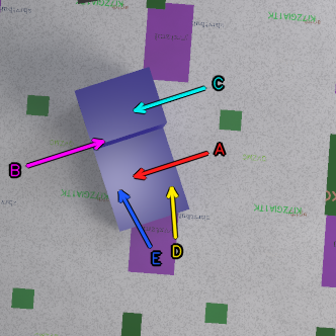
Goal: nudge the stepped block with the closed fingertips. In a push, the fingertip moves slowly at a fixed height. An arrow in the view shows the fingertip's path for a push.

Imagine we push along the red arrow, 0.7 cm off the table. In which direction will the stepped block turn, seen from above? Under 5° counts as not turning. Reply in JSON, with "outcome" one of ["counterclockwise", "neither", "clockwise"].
{"outcome": "clockwise"}

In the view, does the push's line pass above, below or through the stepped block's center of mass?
Below it
